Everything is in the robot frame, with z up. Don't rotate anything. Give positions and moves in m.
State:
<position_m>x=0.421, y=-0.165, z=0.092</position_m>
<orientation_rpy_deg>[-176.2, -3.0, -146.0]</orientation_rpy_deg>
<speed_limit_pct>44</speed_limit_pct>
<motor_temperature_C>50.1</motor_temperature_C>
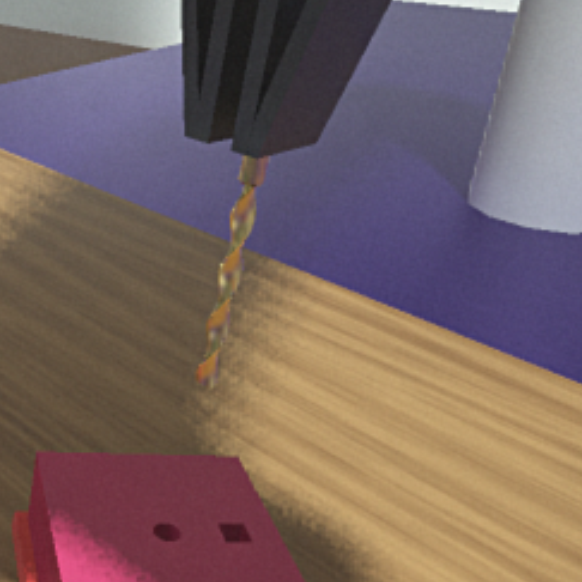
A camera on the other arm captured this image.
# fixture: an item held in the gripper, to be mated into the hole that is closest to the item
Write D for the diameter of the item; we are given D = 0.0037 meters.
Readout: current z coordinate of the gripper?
0.092 m
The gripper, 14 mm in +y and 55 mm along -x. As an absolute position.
x=0.366, y=-0.151, z=0.092
